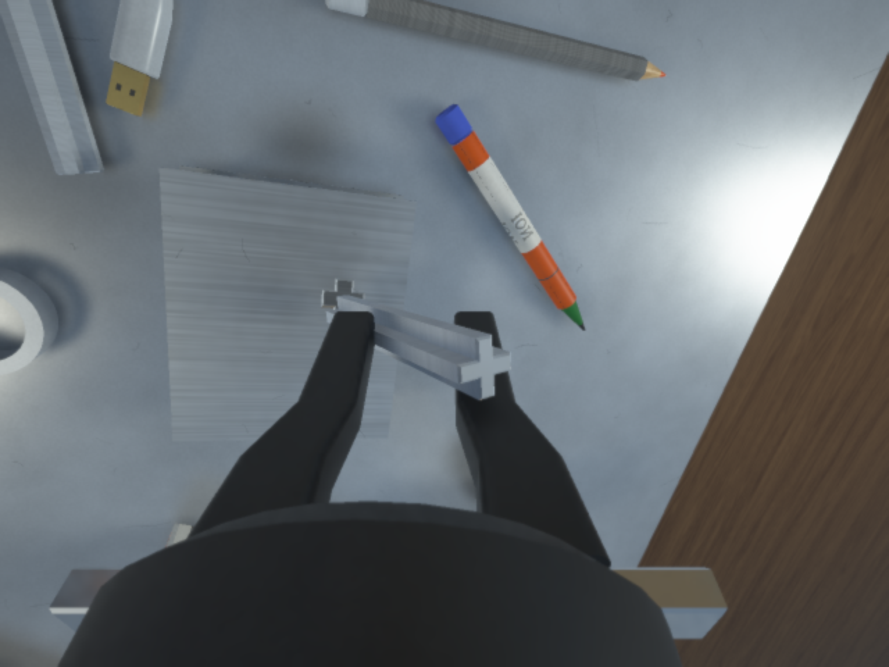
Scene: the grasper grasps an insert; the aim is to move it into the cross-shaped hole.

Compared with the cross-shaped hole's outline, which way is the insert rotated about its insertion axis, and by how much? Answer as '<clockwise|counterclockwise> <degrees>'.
counterclockwise 10

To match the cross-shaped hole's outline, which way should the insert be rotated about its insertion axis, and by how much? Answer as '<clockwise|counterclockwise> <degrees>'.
clockwise 10

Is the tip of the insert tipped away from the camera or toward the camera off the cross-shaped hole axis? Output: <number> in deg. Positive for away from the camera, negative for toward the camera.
7

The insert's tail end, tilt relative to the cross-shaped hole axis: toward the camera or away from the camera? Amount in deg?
toward, 7°

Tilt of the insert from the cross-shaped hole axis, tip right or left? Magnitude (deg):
left, 17°

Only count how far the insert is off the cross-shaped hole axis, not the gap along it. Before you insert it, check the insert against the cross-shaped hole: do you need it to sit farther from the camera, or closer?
Closer

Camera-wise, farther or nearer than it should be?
Farther

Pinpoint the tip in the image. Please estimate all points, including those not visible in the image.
[343, 313]

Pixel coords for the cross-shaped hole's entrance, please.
[343, 300]

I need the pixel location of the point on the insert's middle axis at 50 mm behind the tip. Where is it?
[413, 340]

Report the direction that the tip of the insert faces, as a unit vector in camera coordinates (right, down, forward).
[-0.50, -0.17, 0.85]

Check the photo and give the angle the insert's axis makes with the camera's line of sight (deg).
20°

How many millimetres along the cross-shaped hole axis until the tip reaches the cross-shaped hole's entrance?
8.5 mm

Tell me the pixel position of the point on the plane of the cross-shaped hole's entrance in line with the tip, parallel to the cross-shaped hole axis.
[342, 305]

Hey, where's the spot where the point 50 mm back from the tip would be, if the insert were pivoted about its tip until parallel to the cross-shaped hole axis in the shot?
[358, 380]
